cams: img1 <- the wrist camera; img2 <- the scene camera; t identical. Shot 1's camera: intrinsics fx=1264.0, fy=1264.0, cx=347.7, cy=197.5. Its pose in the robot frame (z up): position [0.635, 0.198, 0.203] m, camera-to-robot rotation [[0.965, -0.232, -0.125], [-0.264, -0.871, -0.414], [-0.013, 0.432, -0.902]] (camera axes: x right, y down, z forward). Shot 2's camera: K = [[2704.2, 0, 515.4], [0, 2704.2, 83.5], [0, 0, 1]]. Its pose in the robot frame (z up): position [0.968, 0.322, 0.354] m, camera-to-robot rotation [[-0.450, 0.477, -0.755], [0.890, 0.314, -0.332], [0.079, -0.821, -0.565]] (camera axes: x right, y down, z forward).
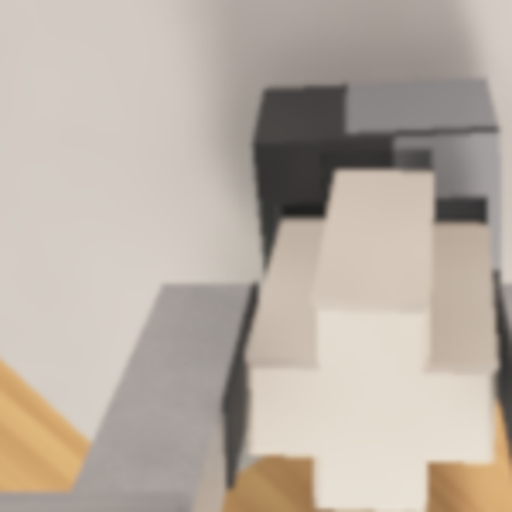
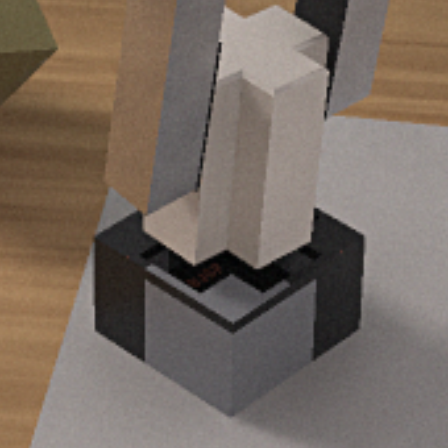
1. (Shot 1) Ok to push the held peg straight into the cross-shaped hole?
Not yet. Swing the held peg's back end 3.4° to the right, pivoting on its leading end. Roll it 2.7° anticlockwise, as seen from its back end. Then push it straight in.
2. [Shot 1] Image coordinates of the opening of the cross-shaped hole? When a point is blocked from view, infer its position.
x=381, y=248
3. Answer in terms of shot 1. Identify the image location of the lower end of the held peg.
x=384, y=261
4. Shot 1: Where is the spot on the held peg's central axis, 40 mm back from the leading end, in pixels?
x=369, y=413
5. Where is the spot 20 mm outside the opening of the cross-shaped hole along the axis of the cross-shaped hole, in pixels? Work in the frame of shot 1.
x=382, y=315
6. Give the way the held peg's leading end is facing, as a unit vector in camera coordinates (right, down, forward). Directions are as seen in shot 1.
[0.07, -0.42, 0.91]
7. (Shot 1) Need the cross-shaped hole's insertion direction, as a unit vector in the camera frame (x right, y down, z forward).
[0.01, -0.43, 0.90]
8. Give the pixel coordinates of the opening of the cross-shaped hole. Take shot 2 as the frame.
x=230, y=236
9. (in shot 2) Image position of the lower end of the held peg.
x=227, y=221
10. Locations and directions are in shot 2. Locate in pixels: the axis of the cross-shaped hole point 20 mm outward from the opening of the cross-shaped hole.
x=232, y=152
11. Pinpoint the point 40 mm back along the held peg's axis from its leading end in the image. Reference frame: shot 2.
x=243, y=45
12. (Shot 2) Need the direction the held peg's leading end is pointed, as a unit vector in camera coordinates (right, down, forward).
[-0.13, 0.84, 0.53]
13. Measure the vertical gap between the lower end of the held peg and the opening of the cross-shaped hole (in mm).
3.7 mm
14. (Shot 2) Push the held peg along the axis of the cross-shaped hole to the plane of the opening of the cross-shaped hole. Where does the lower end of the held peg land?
x=227, y=236
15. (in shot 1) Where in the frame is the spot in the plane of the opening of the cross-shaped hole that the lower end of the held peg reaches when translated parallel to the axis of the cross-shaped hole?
x=384, y=250
